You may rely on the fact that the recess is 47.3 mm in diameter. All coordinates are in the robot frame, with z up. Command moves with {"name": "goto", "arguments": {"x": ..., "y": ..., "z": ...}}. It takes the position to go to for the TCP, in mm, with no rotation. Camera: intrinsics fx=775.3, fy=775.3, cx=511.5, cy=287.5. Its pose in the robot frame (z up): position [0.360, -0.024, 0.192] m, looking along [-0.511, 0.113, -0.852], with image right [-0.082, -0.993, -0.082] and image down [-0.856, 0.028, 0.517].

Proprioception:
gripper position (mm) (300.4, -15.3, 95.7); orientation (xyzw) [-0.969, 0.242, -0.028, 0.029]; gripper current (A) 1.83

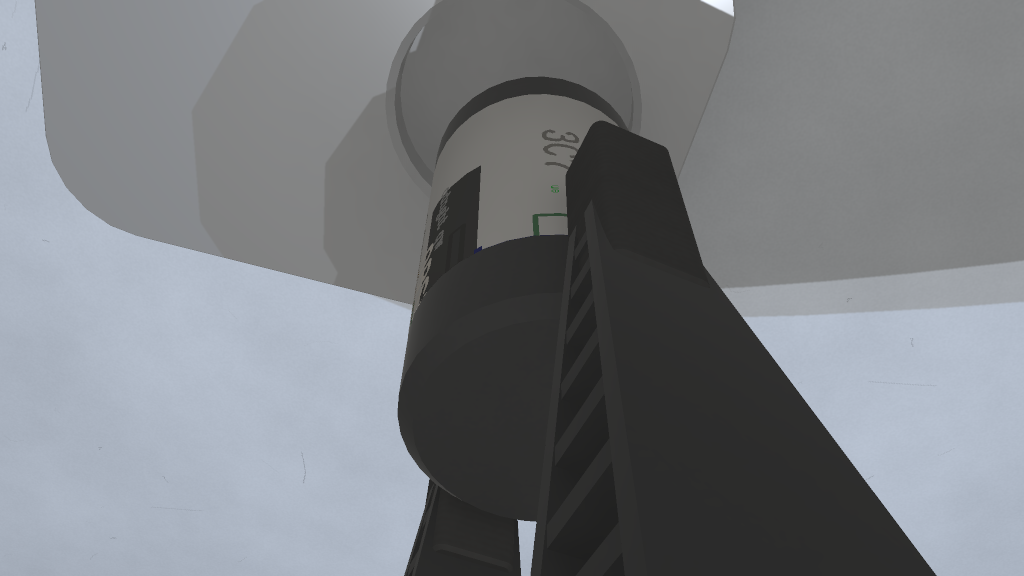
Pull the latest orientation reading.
[-0.969, 0.242, -0.028, 0.029]

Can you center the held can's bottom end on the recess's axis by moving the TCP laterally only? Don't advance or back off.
{"name": "goto", "arguments": {"x": 308.6, "y": -10.8, "z": 95.7}}
